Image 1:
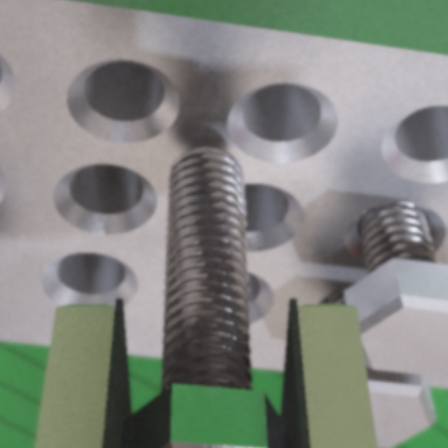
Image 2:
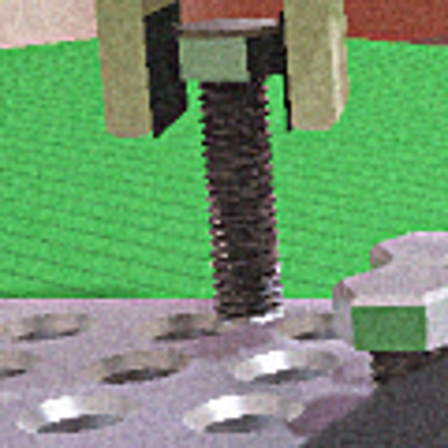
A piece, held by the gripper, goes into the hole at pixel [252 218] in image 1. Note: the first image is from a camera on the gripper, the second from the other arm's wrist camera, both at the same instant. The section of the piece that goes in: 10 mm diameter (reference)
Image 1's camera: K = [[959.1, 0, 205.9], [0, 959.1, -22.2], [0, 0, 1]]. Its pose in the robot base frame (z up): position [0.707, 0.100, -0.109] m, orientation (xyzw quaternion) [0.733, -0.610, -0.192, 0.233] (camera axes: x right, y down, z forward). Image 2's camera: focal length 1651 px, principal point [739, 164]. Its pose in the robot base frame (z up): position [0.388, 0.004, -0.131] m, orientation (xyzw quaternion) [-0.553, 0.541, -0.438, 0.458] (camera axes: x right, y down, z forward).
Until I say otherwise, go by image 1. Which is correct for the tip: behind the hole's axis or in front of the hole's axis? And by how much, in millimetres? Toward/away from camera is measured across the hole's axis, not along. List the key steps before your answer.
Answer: Image 1: tip at [206, 171], hole at [252, 218]
Image 2: tip at [249, 315], hole at [288, 366]
Let g be the gap along the axis, d the offset away from image 1's camera, and s the offset to the right in image 1
s ≈ -6.2 mm
In image 1 it looks -6.2 mm out along the axis: 0.76 g + 0.65 d + 0.02 s = -6.2
In image 2 it looks 7.8 mm out along the axis: 0.95 g - 0.3 d - 0.03 s = 7.8
Solving: g = 3.7 mm, d = -13.7 mm
Answer: In front, 13.7 mm
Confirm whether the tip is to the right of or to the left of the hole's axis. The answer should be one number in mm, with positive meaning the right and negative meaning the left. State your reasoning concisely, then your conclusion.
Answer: Tip at [206, 171], hole at [252, 218]
Gap along the axis ≈ 3.7 mm
Pushed straight in, it lands at [206, 151]
Its miss has a component of 44.4 px to the left
Scale that way ≈ 7.21 px/mm
Offset = 44.4 / 7.21 = 6.2 mm
Answer: -6.2
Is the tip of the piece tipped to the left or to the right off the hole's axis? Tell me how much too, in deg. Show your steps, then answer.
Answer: Tip at [206, 171]
30 mm back along its center line: [206, 381]
If it were straight, that would be at [207, 381]
The difference has a component of 0.5 px to the left
At about 9.44 px/mm, that's 0.5 / 9.44 = 0.1 mm
Its tail end leans asin(0.1 / 30) = 0° that way
Answer: 0°
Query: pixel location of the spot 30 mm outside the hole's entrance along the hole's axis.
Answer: [263, 418]
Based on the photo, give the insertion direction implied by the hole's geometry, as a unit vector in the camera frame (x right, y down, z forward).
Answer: [0.00, -0.57, 0.82]
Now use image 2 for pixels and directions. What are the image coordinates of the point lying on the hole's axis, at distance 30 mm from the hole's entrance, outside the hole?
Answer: [273, 152]
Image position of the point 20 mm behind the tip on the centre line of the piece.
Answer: [239, 180]
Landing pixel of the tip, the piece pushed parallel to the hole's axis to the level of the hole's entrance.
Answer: [251, 340]
